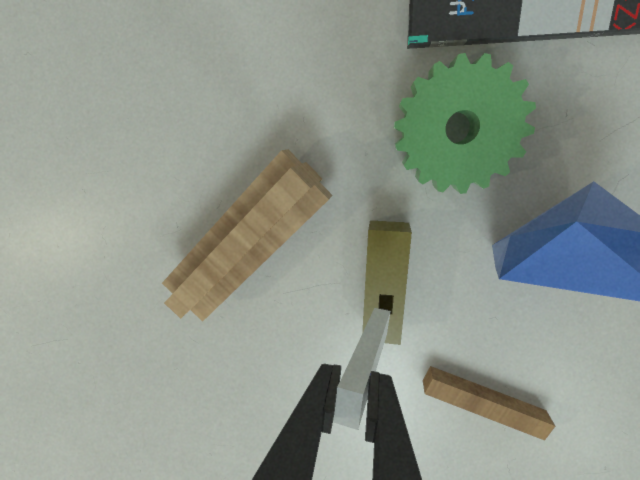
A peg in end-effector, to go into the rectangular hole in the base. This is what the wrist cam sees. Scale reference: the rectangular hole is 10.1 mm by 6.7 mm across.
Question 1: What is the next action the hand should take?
Tilt the peg's back end 7° right and 9° away from the camera, pivoting on its tip. Twist it 3° counterclockwise, as seen from its back end. Move the peg 2.1 mm right and 6.9 mm away from the camera. Then guide it straight in.
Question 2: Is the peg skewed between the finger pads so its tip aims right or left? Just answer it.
right
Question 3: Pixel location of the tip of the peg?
(380, 321)
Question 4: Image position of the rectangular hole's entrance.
(385, 304)
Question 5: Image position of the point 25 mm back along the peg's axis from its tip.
(369, 349)
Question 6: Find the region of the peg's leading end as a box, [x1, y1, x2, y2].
[371, 307, 390, 334]
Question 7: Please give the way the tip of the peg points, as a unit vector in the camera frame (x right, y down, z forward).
[0.30, -0.16, 0.94]
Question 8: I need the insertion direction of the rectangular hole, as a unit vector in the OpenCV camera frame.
[0.17, -0.30, 0.94]
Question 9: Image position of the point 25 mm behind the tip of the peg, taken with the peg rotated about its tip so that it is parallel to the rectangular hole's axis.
(379, 360)
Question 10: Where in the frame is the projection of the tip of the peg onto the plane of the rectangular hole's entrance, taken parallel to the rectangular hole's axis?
(381, 290)
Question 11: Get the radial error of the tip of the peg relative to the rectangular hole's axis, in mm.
7.2
